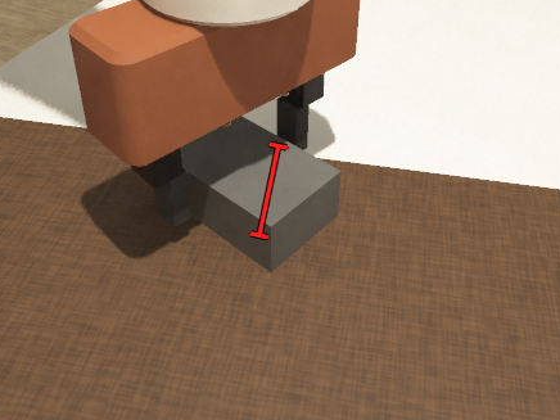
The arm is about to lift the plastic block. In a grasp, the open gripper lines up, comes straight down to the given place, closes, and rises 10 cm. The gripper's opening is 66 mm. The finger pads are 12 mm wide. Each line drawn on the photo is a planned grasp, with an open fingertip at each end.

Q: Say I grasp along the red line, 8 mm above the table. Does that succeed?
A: No.
